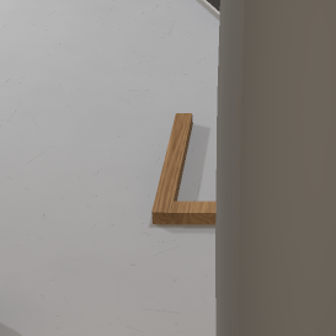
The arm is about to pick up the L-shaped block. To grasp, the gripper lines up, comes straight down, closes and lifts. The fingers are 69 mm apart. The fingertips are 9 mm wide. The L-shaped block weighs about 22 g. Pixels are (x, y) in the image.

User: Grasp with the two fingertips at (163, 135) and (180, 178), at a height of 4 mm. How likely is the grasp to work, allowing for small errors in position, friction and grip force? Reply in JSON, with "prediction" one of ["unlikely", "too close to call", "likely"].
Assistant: {"prediction": "unlikely"}
